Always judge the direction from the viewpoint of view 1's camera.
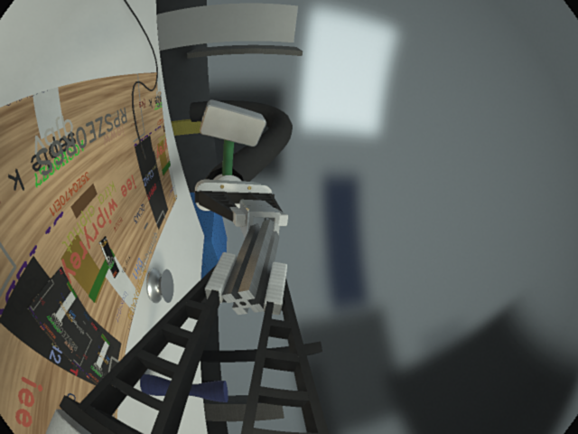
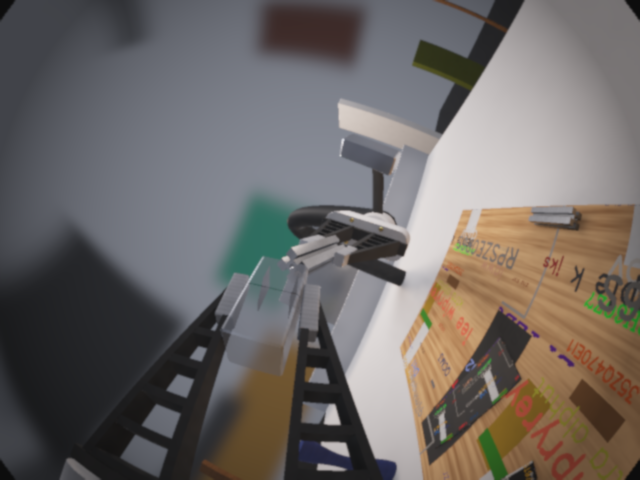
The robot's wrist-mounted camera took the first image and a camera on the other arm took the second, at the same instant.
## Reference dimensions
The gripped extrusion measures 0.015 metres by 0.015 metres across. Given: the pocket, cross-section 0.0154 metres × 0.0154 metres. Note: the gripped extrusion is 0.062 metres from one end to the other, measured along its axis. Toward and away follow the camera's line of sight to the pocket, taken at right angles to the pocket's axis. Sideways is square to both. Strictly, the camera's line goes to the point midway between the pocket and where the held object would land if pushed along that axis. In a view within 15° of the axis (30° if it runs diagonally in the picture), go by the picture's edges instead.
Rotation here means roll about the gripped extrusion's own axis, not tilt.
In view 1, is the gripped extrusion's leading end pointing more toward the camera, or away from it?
away

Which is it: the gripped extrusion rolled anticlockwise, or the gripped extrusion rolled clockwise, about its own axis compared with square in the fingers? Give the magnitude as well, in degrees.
anticlockwise, 31.4°
